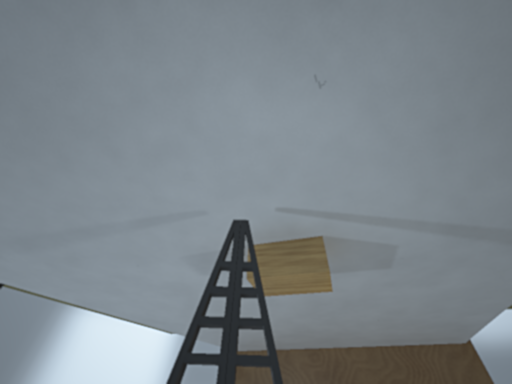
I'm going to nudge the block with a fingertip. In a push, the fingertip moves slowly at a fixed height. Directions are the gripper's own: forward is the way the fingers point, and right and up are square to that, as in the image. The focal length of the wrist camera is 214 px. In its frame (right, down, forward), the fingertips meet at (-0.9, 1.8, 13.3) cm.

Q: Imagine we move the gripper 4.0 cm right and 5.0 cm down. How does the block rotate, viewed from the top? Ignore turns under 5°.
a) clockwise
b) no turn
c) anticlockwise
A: a
